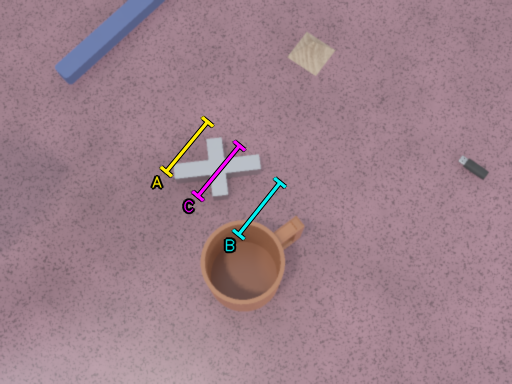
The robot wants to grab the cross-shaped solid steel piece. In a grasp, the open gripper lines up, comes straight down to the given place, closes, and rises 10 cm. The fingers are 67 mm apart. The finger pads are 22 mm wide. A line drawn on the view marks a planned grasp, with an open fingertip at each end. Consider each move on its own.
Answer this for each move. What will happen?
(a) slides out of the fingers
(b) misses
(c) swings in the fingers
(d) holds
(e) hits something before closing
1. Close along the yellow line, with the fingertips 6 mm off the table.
a
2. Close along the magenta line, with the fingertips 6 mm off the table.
d
